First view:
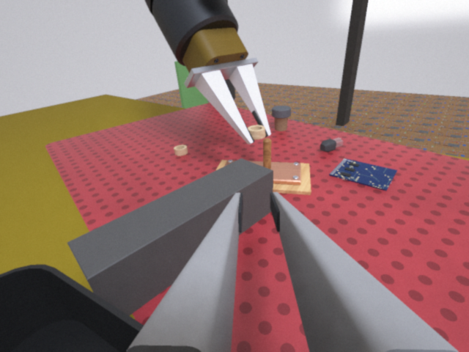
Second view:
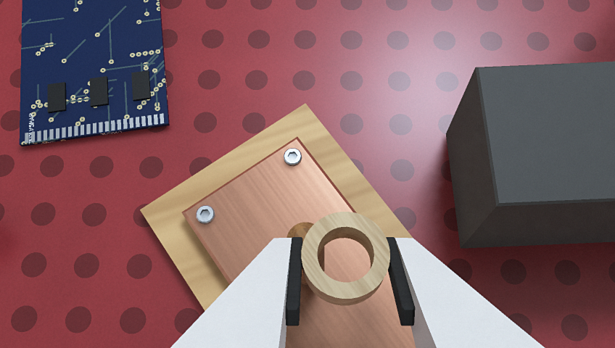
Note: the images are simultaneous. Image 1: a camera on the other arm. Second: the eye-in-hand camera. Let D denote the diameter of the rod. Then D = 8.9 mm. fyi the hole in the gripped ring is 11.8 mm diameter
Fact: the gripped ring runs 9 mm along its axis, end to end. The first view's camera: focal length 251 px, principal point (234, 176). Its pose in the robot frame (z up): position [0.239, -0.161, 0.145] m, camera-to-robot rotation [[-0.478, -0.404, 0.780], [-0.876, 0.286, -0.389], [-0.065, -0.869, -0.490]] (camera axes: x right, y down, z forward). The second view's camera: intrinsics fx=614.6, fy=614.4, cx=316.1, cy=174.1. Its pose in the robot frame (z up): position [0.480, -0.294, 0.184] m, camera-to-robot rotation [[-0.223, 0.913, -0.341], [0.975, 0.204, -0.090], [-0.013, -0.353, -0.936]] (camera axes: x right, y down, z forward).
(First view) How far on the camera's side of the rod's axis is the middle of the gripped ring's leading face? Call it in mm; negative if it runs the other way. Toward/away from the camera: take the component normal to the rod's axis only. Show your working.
The first view: leading end at (256, 136), rod at (267, 138)
The second view: leading end at (343, 263), rod at (305, 238)
Let g be the gap along the axis, d the offset away from the first view's camera, and s the offset to the right in the first view
s ≈ -11.0 mm
In the first view it looks 2.8 mm out along the axis: 0.93 g + 0.36 d + 0.01 s = 2.8
In the second view it looks 7.8 mm across the axis (right is positive): -0.8 d - 0.59 s = 7.8
Solving: g = 3.8 mm, d = -1.6 mm
Answer: 1.6

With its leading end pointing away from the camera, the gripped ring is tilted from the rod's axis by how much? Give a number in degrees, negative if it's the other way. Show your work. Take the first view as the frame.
If it were straight, the gripped ring would be seen about 69° from end-on
It's seen about 69° from end-on
Its back end leans 69 - 69 = 0°
Answer: 0
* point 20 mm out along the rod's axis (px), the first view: (267, 120)
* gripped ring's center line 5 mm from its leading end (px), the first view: (256, 131)
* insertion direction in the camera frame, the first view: [0.07, 0.87, 0.49]
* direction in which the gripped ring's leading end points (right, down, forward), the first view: [0.07, 0.86, 0.50]
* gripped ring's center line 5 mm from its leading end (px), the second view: (344, 258)
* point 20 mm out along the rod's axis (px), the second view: (302, 212)
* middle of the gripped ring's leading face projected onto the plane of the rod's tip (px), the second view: (343, 267)
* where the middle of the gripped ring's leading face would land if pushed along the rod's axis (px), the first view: (256, 139)
